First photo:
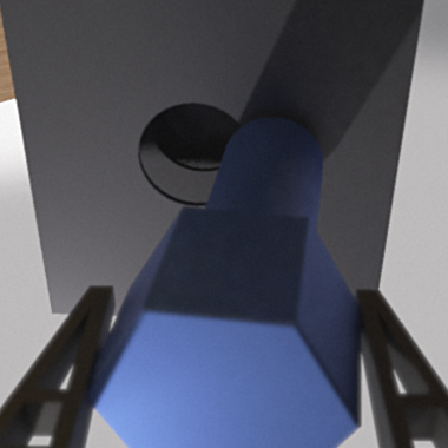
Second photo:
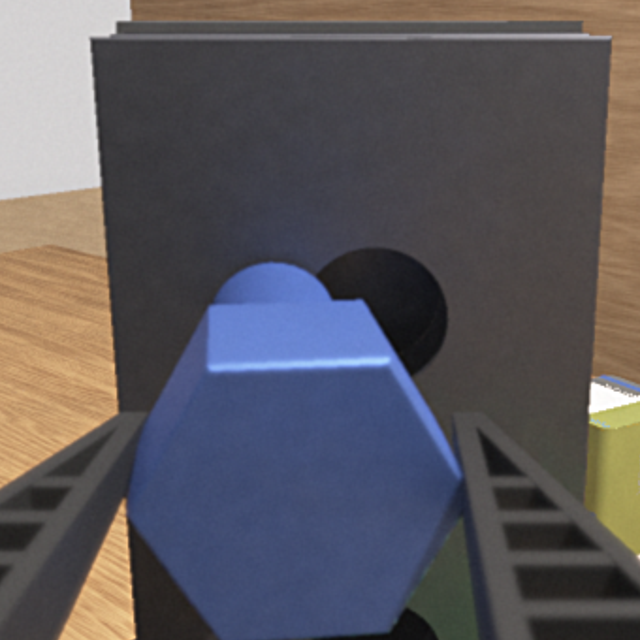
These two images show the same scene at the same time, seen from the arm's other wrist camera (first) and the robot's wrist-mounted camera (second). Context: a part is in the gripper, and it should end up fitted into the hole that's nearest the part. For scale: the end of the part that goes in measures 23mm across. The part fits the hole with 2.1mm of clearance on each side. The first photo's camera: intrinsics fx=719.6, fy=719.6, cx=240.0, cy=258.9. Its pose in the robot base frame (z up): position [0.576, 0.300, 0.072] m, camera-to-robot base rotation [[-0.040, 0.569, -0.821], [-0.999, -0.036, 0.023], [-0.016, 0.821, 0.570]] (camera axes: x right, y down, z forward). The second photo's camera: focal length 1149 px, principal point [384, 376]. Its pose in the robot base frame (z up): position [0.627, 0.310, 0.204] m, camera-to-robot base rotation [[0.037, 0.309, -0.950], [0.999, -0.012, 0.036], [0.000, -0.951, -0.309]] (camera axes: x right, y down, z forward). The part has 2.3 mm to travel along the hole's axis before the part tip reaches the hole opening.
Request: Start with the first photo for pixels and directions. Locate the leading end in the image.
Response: [273, 163]
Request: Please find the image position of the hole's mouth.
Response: [195, 157]
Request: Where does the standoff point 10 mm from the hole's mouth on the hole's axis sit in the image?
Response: [191, 177]
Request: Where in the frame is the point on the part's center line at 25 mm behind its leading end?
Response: [261, 218]
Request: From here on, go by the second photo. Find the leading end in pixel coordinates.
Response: [273, 325]
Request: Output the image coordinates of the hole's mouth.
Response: [374, 320]
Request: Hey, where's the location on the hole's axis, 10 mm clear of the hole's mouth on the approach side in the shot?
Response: [376, 335]
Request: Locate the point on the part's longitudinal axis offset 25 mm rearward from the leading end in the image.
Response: [280, 367]
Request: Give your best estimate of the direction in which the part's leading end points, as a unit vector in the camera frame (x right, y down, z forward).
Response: [-0.14, -0.31, 0.94]
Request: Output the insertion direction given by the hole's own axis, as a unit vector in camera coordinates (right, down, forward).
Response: [-0.04, -0.31, 0.95]
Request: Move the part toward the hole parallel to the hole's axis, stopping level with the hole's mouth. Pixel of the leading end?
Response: [273, 322]
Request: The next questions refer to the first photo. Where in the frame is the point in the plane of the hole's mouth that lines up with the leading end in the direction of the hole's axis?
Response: [273, 158]
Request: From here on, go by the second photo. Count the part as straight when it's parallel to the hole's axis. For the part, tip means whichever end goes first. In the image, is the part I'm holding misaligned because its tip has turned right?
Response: No
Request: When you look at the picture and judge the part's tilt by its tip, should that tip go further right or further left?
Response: The tip should go further right.
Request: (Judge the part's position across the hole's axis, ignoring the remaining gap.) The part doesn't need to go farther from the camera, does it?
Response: No, it doesn't.
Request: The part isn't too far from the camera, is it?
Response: Yes, it is.
